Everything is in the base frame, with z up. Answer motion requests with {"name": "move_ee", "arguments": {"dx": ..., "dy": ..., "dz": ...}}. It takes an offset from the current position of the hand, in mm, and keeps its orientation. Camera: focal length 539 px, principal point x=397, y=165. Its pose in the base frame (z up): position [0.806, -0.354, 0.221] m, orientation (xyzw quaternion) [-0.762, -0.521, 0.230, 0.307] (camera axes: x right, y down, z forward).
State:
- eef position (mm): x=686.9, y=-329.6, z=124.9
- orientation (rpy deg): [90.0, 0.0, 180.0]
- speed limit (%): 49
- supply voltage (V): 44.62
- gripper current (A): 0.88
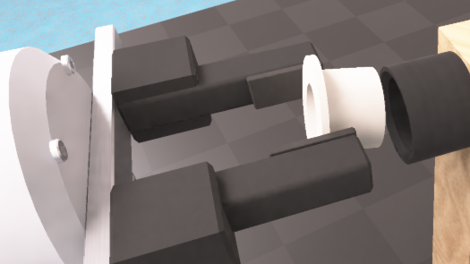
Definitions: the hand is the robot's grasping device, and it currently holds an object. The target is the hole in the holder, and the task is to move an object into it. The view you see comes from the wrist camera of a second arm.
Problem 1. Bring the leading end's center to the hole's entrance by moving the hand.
{"name": "move_ee", "arguments": {"dx": -0.5, "dy": 6.8, "dz": -5.8}}
